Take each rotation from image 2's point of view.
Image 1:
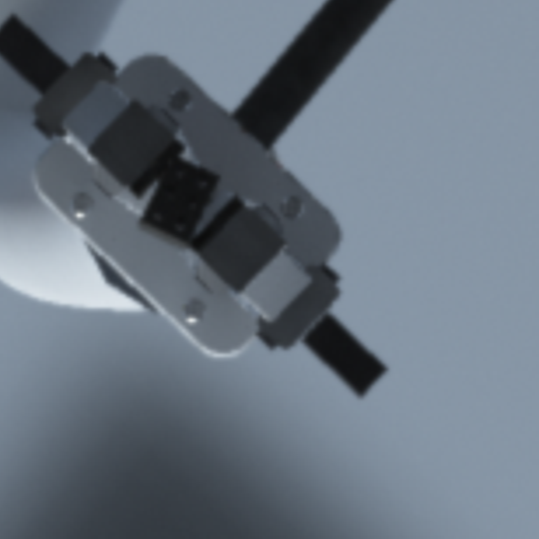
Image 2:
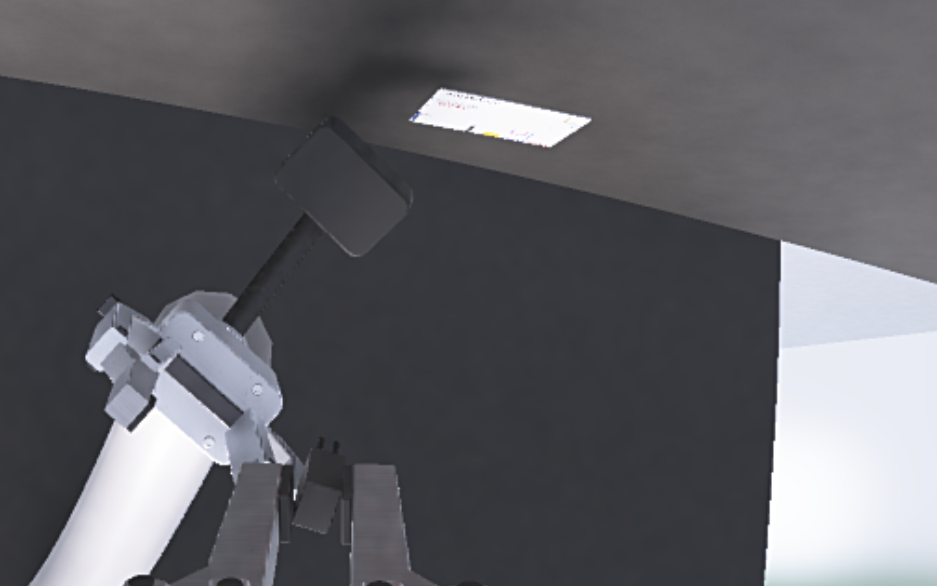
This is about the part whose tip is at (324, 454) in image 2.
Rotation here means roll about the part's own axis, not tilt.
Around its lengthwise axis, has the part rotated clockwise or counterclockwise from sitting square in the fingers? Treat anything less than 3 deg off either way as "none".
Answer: clockwise
